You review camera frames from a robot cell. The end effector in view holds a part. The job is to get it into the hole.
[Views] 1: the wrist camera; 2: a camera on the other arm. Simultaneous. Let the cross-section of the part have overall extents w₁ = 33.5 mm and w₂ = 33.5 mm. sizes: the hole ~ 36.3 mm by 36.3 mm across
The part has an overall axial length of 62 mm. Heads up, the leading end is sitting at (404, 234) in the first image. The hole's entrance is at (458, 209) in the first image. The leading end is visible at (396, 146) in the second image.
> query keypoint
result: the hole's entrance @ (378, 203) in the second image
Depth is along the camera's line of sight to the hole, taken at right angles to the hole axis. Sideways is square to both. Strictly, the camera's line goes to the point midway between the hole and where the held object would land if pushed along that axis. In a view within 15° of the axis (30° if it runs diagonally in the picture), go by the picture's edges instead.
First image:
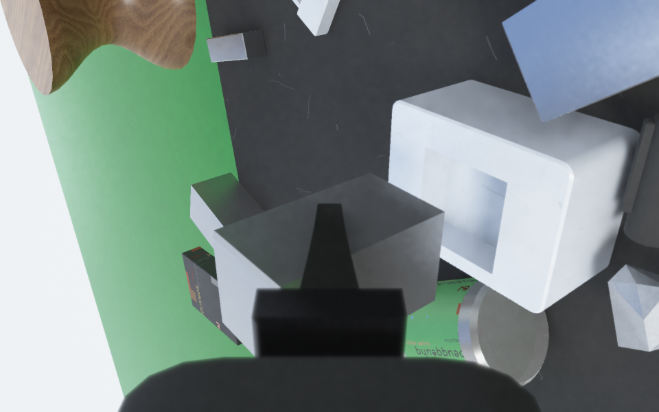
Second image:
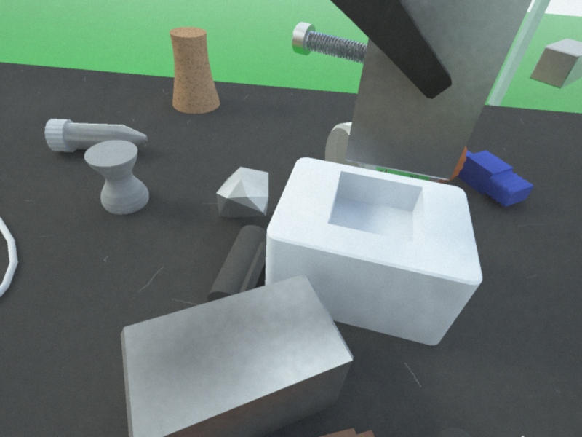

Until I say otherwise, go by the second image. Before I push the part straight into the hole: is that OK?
Yes. It's lined up and straight, so guide it straight in.

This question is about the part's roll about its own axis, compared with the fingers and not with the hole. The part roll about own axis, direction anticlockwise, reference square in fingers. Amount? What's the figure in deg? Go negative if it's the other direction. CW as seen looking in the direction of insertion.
0

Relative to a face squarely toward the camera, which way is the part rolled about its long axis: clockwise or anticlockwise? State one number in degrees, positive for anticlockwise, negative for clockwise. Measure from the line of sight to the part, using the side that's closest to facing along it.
+7

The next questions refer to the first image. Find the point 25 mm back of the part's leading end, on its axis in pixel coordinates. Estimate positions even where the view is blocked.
(347, 261)

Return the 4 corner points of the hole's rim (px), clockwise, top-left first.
(425, 146), (507, 182), (492, 274), (417, 231)

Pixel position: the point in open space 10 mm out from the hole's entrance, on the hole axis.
(439, 218)

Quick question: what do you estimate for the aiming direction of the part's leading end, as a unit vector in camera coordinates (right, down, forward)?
[0.78, -0.30, 0.54]

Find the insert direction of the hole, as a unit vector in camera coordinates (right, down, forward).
[0.78, -0.30, 0.54]

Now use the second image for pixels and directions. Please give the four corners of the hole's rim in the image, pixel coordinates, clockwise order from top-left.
(340, 170), (422, 187), (425, 244), (327, 223)

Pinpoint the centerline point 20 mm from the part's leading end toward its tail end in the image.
(413, 91)

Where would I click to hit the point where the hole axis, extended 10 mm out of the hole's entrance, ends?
(384, 184)

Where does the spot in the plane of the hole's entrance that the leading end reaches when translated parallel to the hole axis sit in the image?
(378, 203)

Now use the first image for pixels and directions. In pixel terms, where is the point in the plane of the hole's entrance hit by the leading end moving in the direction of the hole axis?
(458, 209)

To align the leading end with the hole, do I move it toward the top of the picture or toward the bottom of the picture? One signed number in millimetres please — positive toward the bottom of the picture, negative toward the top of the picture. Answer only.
0
